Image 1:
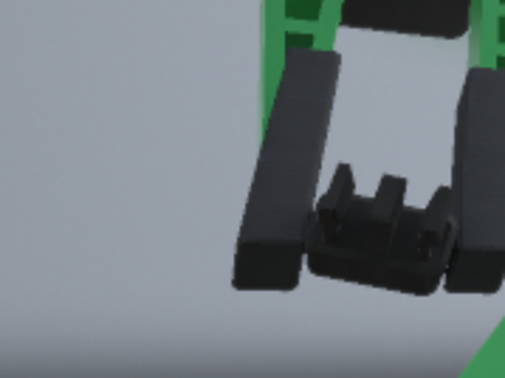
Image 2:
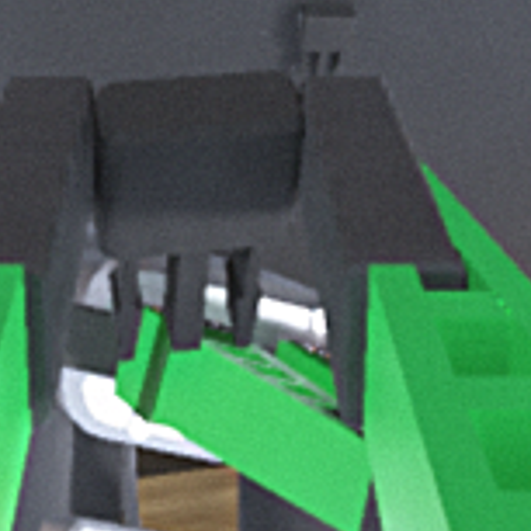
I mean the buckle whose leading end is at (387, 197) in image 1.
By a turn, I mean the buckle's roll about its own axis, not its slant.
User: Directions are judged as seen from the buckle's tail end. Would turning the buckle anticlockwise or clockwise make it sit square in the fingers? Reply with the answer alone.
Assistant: Clockwise
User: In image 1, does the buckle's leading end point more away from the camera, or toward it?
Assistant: Toward
